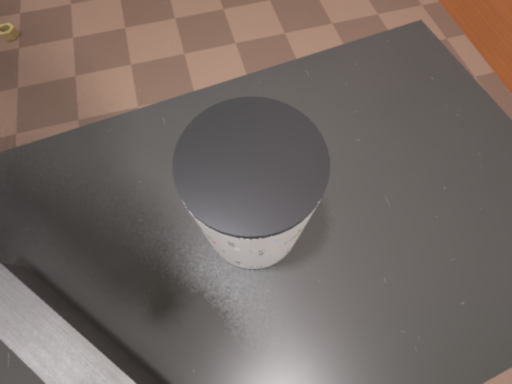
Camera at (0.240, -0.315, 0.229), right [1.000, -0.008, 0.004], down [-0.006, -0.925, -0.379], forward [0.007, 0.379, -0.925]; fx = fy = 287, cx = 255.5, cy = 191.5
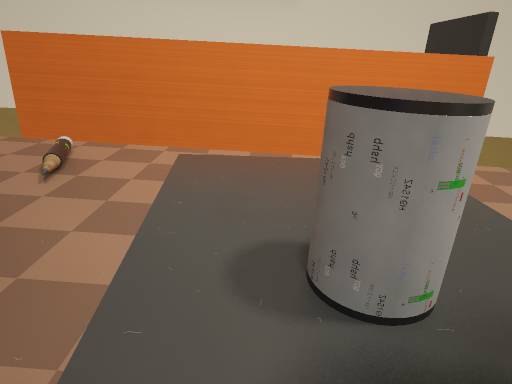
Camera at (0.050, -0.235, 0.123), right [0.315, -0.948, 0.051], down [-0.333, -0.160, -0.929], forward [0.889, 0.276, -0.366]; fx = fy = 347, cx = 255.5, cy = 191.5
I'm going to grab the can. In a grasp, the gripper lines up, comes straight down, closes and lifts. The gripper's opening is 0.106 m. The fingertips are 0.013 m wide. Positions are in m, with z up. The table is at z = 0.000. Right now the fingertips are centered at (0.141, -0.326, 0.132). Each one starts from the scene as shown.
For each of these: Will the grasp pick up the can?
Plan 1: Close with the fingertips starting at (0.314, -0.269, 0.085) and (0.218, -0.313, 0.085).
No.
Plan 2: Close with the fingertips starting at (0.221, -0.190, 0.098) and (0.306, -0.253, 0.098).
No.
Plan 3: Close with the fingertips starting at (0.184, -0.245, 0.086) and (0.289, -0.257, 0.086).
Yes.
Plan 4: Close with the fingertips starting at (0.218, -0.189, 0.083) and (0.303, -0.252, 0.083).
No.
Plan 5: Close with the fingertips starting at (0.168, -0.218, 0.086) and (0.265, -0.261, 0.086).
No.
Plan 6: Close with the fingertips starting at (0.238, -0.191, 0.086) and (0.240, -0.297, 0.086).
Yes.
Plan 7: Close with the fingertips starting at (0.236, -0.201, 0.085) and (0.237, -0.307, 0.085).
Yes.
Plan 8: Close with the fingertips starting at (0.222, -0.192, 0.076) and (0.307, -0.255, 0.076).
No.
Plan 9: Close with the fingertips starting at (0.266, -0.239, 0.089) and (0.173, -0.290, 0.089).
No.
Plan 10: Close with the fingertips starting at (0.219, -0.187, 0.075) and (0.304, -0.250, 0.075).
No.
